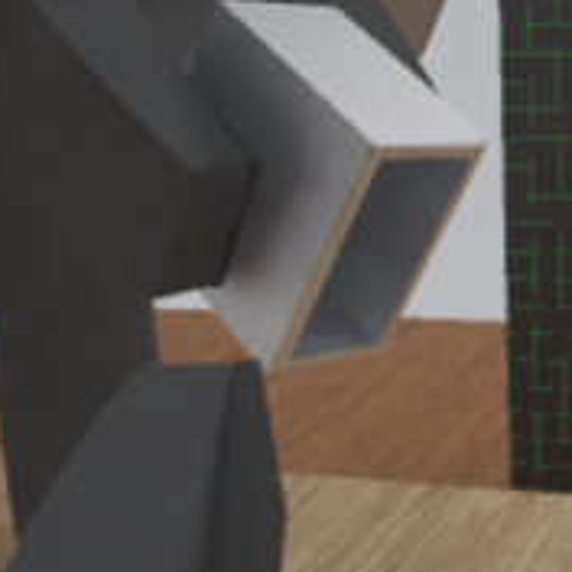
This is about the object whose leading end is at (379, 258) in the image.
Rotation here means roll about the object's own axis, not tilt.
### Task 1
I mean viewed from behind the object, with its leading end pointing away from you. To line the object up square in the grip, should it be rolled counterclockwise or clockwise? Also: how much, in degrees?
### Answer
Clockwise, 7 deg
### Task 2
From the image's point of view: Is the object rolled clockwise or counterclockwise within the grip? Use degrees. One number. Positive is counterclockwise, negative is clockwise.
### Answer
-7
